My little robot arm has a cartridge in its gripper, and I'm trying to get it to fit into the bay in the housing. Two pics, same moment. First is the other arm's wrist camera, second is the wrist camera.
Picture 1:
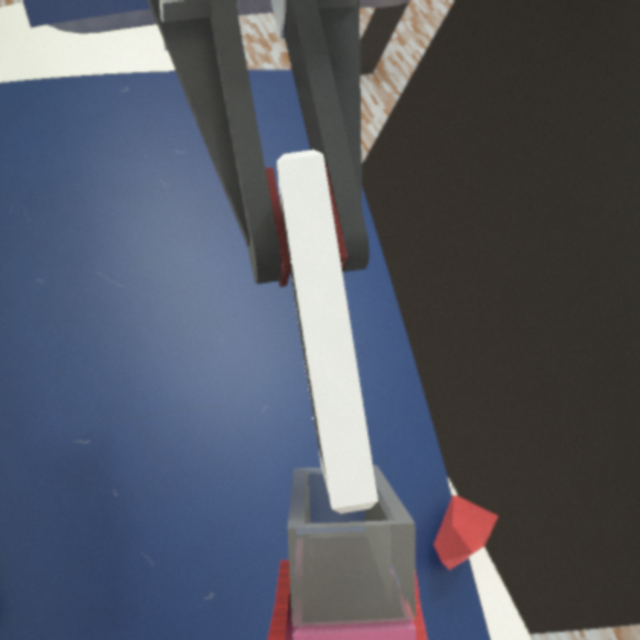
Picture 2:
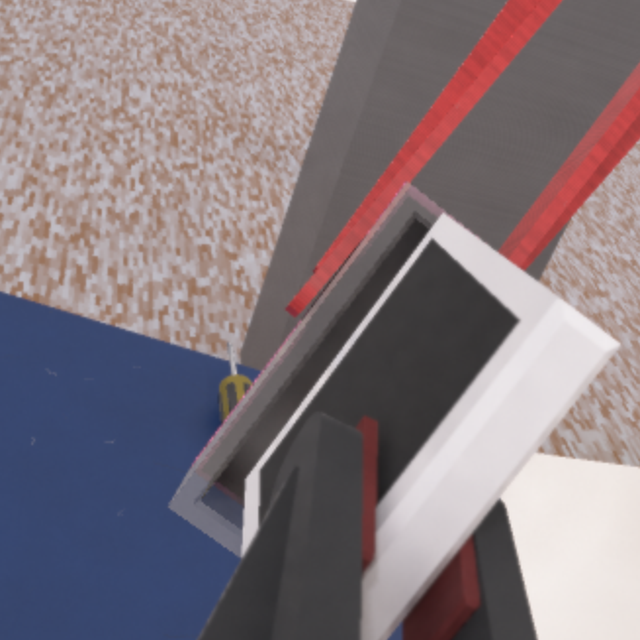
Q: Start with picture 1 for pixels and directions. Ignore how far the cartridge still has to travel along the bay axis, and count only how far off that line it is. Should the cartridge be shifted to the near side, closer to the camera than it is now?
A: No
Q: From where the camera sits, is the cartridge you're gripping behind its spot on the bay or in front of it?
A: In front
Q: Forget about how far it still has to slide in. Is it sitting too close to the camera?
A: Yes
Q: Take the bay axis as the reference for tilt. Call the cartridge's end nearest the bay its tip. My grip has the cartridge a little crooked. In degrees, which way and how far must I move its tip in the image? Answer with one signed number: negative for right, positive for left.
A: 7°
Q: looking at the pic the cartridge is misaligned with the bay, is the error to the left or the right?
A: to the right
